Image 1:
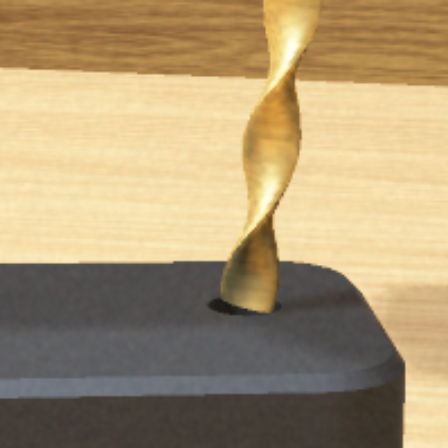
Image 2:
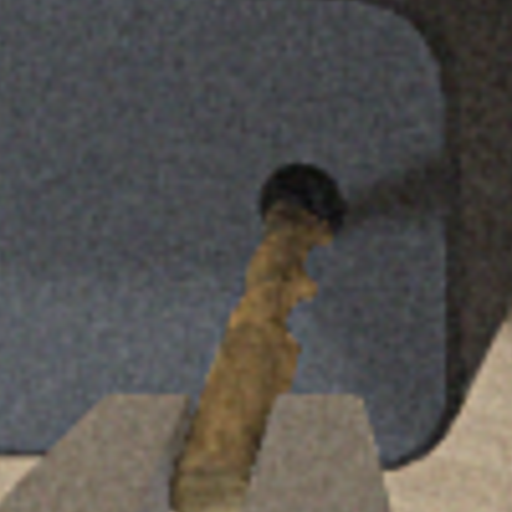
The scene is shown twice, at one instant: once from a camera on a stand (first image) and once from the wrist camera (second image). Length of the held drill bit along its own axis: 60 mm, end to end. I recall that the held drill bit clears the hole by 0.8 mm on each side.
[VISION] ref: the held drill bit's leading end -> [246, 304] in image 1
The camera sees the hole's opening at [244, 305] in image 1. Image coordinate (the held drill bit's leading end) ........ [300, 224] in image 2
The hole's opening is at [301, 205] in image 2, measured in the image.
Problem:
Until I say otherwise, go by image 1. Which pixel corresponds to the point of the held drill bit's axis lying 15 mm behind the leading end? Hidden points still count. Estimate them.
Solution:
[269, 157]
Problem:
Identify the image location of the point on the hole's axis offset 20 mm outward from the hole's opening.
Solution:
[248, 107]
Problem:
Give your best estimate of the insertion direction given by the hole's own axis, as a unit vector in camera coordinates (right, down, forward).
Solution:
[-0.02, 0.98, 0.22]
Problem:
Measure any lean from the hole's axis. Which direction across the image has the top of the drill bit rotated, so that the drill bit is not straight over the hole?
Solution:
Right
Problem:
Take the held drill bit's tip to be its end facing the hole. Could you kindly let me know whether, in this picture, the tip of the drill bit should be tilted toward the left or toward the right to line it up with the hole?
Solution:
The tip should be tilted toward the right.
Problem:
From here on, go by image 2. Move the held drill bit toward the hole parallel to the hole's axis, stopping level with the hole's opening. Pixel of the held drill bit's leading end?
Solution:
[302, 222]
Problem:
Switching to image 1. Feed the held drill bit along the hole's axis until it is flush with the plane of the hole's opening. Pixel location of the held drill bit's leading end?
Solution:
[246, 309]
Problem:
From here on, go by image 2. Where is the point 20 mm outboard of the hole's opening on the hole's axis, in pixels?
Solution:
[243, 274]
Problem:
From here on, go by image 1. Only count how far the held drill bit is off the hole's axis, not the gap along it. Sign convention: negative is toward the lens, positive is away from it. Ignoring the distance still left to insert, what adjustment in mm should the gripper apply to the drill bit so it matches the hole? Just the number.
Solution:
1
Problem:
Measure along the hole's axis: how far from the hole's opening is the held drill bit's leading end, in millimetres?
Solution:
0 mm
